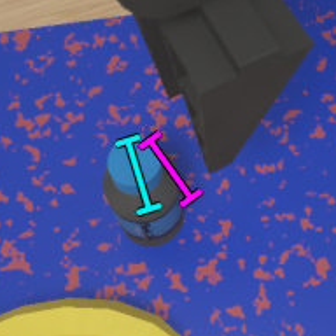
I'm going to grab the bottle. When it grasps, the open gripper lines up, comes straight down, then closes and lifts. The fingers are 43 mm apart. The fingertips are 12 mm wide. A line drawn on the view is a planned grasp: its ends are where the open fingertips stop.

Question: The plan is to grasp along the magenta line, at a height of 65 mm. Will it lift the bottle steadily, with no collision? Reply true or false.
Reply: false
